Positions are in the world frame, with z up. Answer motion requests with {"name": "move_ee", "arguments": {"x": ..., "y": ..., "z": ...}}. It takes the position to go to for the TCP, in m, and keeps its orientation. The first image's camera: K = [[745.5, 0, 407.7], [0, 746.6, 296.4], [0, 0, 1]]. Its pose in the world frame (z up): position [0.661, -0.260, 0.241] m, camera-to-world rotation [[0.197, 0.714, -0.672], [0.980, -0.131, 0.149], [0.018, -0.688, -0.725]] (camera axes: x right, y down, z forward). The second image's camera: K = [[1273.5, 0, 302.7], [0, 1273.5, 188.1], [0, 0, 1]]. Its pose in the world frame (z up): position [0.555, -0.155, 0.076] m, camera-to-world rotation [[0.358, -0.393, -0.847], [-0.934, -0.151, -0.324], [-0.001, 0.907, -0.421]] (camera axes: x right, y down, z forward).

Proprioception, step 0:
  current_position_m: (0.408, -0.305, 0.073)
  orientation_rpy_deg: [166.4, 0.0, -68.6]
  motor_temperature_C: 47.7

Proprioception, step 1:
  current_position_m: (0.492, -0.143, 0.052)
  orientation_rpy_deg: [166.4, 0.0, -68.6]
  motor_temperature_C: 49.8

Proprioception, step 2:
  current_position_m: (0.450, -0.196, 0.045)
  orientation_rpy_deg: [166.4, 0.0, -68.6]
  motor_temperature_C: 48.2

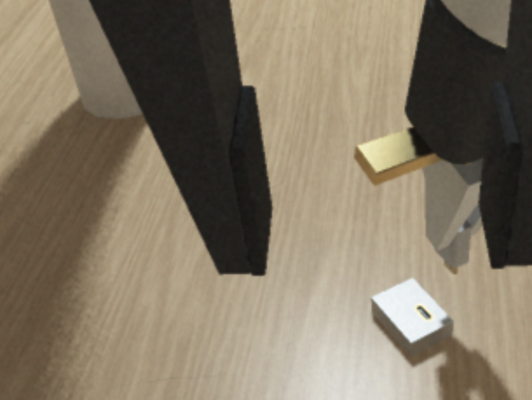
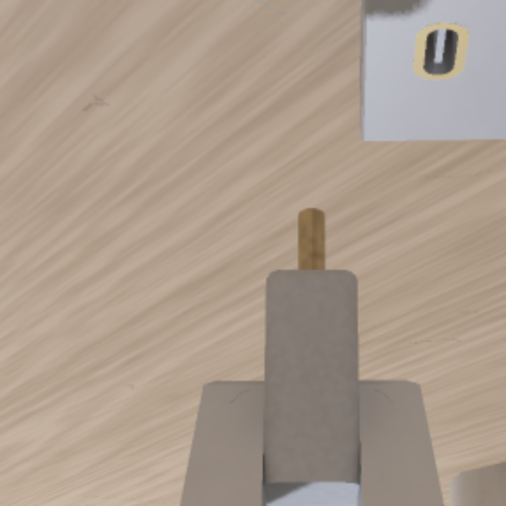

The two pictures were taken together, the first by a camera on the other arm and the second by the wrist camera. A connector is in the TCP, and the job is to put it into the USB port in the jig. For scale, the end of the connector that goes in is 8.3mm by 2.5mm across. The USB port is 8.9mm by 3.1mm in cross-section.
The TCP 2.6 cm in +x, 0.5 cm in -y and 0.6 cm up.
{"name": "move_ee", "arguments": {"x": 0.476, "y": -0.201, "z": 0.051}}

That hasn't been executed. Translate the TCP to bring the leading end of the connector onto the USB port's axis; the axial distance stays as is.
{"name": "move_ee", "arguments": {"x": 0.456, "y": -0.208, "z": 0.045}}
